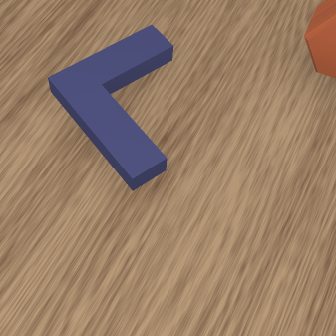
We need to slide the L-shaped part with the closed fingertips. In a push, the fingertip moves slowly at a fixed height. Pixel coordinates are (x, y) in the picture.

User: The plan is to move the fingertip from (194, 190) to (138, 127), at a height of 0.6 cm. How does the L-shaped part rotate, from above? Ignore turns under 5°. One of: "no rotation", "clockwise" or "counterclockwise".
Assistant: no rotation
